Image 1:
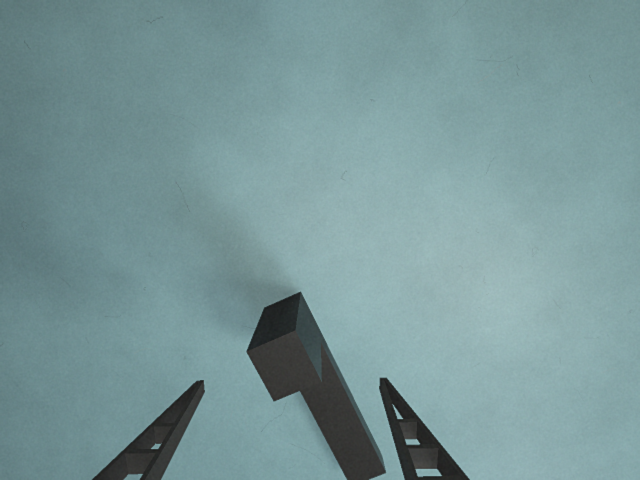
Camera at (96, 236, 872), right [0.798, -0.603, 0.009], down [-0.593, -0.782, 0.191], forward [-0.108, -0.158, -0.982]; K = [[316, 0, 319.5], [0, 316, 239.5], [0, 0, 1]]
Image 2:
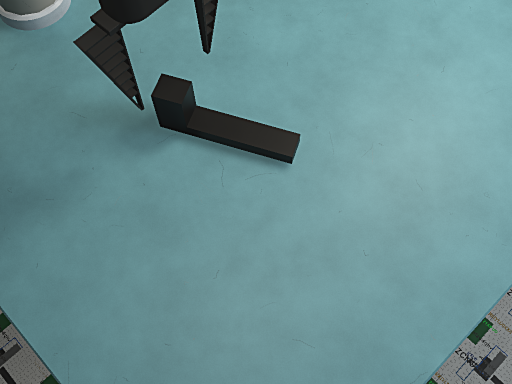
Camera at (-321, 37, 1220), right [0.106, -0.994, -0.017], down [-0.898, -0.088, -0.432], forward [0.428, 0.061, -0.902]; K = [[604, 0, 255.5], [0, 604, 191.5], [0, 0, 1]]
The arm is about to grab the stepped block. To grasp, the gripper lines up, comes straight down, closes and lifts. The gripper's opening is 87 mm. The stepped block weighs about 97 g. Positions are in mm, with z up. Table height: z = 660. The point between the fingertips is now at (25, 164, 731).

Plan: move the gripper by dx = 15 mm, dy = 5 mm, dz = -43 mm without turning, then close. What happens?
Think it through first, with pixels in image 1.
Open fingertips: (240, 322) and (380, 320)
Their height above the table: 28 mm
Way in: clear.
The fingers overlap it by 31 mm from their tips.
Width at the pads: 31 mm
Once gripped, the pads press on it about 10° from head-on.
Weight: about 97 g
Center of mass: (313, 376), 48 mm horizontally from the middle of where it's gripped
The pads can hold that.
Answer: It's held firmly, and lifts cleanly.

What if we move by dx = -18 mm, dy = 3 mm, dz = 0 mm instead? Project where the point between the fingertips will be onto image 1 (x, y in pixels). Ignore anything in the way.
(259, 399)

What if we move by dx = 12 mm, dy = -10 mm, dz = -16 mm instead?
(323, 366)

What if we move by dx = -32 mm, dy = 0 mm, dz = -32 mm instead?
(254, 379)

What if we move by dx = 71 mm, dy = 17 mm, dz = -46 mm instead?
(373, 252)

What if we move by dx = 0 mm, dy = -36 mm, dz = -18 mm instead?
(332, 408)

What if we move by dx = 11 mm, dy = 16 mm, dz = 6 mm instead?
(287, 356)

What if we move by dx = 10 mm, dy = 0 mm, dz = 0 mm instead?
(307, 374)

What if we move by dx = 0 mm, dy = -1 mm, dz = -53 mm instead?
(298, 334)
